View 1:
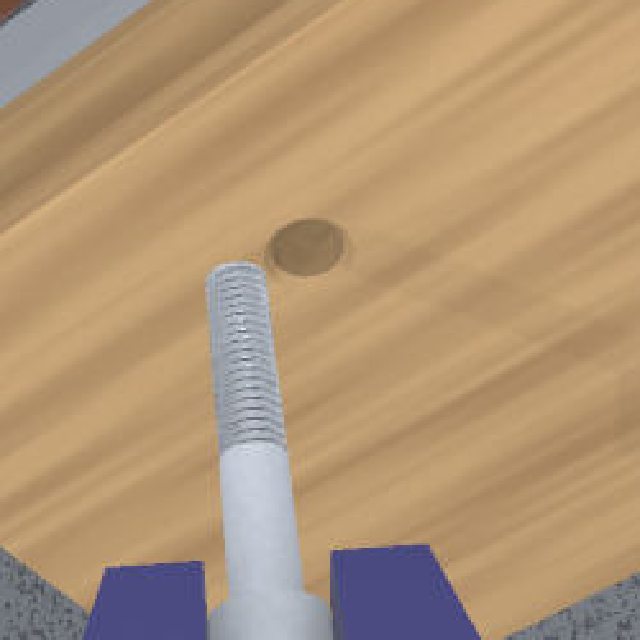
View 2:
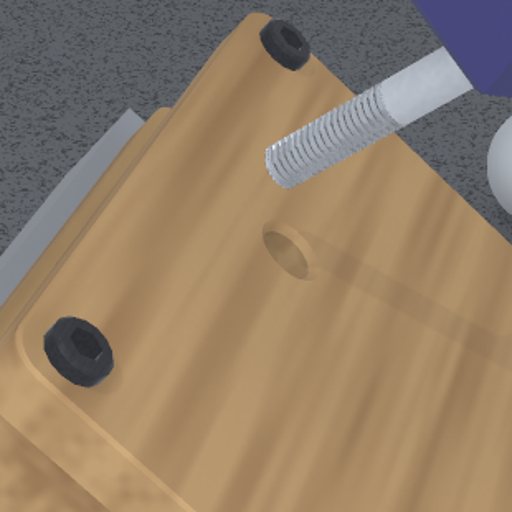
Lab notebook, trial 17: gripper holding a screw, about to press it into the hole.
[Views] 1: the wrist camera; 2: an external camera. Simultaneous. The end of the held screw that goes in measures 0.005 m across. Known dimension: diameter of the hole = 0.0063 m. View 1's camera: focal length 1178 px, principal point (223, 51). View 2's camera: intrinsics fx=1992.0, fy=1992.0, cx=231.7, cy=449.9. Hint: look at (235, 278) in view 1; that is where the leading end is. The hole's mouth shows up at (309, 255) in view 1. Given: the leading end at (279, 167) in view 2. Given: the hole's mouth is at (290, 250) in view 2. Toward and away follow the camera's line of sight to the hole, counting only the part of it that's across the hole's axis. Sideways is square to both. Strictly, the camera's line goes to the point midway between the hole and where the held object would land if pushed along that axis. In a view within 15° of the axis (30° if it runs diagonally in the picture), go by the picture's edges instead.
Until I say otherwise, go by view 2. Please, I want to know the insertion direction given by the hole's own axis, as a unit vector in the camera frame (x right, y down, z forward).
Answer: [-0.63, 0.54, 0.56]

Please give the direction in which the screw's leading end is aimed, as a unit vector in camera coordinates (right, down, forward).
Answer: [-0.72, 0.33, 0.61]

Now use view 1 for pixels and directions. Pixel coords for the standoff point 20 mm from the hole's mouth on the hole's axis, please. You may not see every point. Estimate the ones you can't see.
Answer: (341, 431)

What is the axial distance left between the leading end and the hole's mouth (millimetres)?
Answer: 8

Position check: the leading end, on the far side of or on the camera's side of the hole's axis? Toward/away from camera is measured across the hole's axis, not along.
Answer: Camera's side

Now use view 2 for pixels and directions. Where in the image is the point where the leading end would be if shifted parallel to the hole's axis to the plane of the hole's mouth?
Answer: (231, 214)

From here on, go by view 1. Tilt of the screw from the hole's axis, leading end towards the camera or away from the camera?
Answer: Towards

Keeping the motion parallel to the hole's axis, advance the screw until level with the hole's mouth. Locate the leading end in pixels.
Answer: (230, 218)

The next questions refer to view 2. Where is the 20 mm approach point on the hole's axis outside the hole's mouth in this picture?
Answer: (418, 132)

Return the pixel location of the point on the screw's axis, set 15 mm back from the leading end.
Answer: (392, 104)
